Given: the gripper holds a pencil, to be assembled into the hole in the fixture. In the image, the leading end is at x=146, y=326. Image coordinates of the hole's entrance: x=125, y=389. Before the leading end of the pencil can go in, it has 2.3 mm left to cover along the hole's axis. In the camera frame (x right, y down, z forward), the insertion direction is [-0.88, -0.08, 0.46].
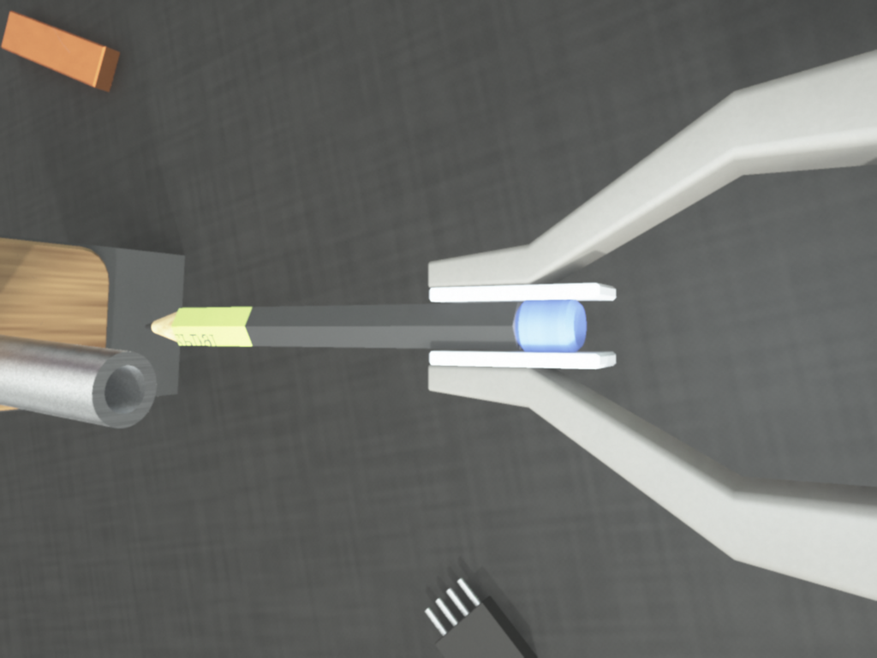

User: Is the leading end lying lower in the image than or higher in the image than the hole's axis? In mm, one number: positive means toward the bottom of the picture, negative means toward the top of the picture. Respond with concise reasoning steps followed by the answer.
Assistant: Leading end at x=146, y=326, hole at x=125, y=389
Gap along the axis ≈ 2.3 mm
Pushed straight in, it lands at x=139, y=326
Its miss has a component of 65.1 px toward the top of the picture
Scale that way ≈ 4.73 px/mm
Offset = 65.1 / 4.73 = 13.8 mm
So: -13.8
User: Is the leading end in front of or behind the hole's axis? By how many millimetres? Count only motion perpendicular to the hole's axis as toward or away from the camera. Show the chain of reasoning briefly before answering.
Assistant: Leading end at x=146, y=326, hole at x=125, y=389
Gap along the axis ≈ 2.3 mm
Pushed straight in, it lands at x=139, y=326
Its miss has a component of 2.5 px away from the viewer
Scale that way ≈ 3.86 px/mm
Offset = 2.5 / 3.86 = 0.6 mm
So: 0.6 mm behind
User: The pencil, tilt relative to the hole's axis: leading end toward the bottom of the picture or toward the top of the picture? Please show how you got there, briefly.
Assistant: Leading end at x=146, y=326
50 mm back along its center line: x=341, y=326
If it were straight, that would be at x=340, y=347
The difference has a component of 20.7 px toward the top of the picture
At about 5.51 px/mm, that's 20.7 / 5.51 = 3.8 mm
Its tail end leans asin(3.8 / 50) = 4° that way, so its leading end points toward the bottom of the picture
So: down
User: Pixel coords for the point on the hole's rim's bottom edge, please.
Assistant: x=121, y=414
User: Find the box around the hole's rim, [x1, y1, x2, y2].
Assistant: [104, 365, 145, 414]
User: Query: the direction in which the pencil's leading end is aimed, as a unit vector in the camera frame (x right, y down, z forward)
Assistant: [-0.89, 0.00, 0.46]
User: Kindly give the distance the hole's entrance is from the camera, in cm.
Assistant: 17.0 cm
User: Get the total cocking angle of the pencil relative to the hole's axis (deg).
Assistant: 4
